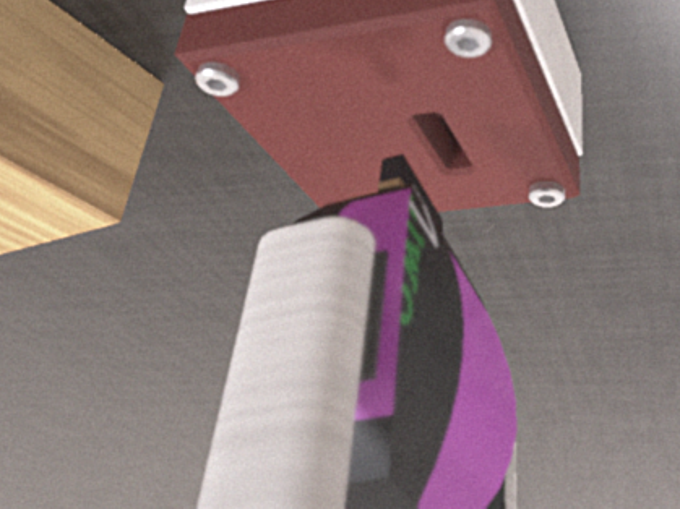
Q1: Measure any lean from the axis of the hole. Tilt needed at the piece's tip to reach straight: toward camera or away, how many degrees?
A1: Toward, 12°

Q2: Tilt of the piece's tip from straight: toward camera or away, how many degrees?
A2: Away, 12°

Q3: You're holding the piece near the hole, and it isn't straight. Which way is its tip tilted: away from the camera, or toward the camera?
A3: away

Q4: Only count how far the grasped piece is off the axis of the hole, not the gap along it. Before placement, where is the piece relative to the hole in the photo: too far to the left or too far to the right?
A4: It's too far to the left.

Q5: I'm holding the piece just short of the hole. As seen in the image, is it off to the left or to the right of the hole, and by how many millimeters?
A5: To the left, 4.3 mm

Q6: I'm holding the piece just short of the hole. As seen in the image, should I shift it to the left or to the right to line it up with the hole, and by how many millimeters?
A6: To the right, 4.3 mm

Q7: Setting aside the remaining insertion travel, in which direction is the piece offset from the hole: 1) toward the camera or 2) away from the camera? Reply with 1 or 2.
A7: 1

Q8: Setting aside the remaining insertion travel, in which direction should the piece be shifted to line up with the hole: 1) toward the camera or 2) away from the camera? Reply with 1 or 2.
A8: 2
